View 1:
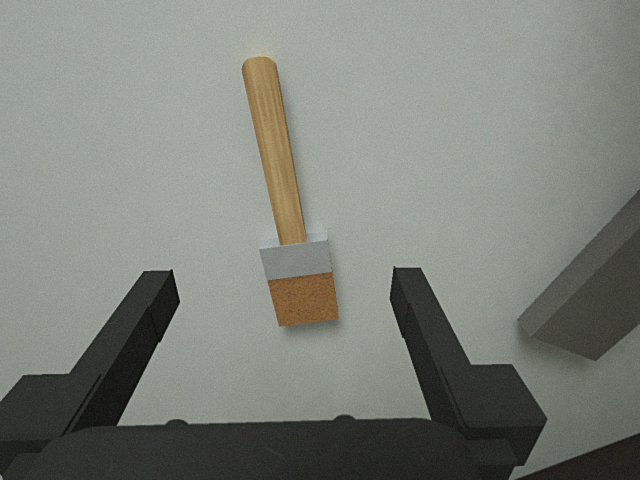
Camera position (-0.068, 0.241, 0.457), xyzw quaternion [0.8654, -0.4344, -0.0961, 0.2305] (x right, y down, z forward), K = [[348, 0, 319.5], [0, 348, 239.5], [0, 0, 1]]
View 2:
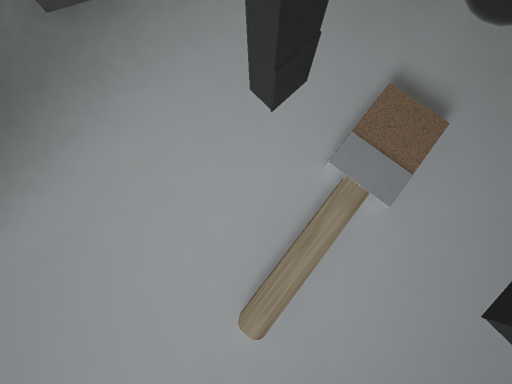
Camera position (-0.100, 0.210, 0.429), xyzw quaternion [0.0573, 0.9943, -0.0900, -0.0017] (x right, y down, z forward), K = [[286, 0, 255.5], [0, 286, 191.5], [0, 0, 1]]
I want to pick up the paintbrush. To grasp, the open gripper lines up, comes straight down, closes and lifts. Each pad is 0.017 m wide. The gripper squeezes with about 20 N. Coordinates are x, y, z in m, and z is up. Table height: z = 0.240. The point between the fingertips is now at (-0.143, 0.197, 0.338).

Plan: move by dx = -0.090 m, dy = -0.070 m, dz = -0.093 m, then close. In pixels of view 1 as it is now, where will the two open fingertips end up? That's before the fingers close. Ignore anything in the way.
(244, 331) and (355, 329)

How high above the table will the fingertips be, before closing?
0.005 m

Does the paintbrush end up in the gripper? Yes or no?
No
